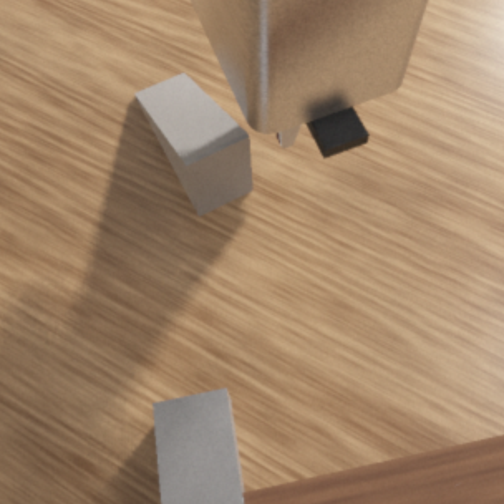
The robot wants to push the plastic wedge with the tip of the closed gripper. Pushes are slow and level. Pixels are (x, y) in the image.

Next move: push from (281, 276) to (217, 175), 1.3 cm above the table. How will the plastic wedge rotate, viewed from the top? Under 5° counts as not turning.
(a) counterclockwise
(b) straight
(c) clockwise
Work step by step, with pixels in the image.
In the image, it goes mostly up.
The center of mass is at (197, 141).
The push's line passes through the center of mass.
Pushing up, through the center of mass, slides it with almost no turn.
Answer: b
